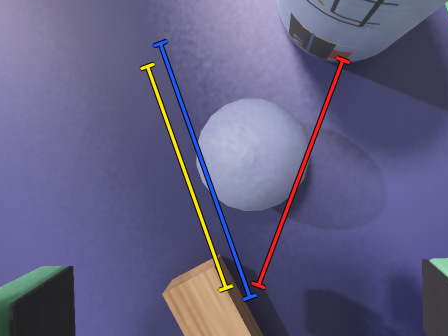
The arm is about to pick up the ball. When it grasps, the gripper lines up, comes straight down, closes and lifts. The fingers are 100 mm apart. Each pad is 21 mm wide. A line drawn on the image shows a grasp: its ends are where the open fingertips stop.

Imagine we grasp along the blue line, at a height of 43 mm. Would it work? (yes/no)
no
